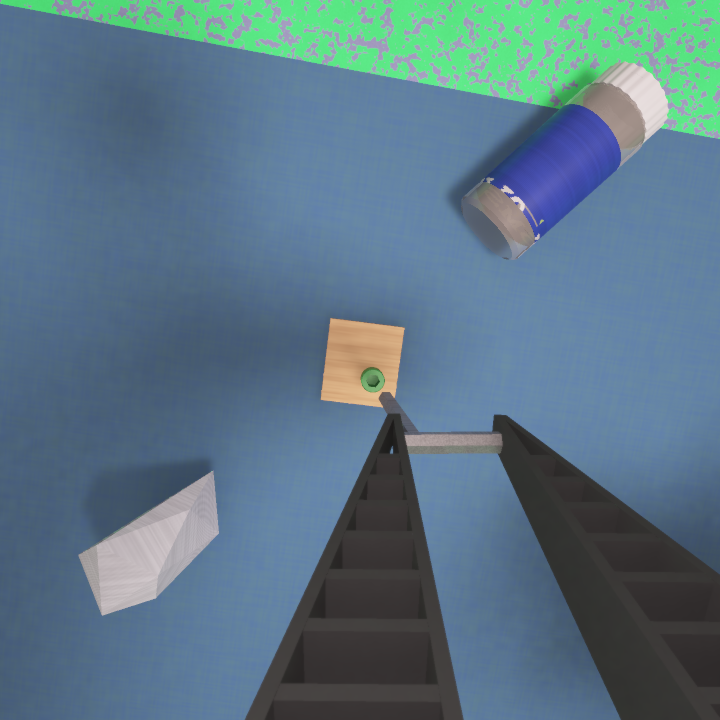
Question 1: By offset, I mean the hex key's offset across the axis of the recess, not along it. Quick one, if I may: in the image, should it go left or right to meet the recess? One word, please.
left
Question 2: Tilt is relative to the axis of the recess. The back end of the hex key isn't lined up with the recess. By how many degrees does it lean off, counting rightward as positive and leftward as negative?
+2°
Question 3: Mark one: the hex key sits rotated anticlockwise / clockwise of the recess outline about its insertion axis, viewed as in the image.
anticlockwise
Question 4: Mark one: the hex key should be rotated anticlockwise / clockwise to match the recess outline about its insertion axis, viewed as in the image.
clockwise
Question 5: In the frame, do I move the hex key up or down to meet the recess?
up
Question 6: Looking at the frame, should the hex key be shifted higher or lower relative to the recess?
Higher
